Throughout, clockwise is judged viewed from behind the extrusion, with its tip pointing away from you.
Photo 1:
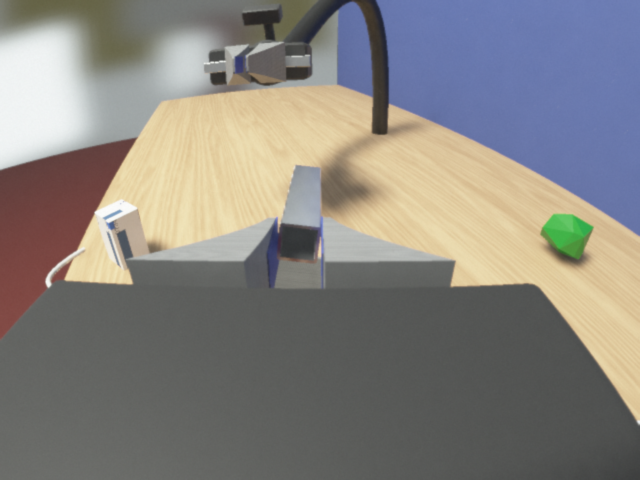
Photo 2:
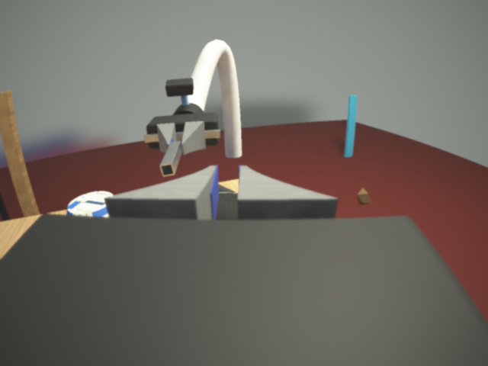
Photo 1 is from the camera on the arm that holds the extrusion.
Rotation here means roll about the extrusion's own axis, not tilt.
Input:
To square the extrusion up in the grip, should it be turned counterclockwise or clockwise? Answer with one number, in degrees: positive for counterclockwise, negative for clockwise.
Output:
+7.3
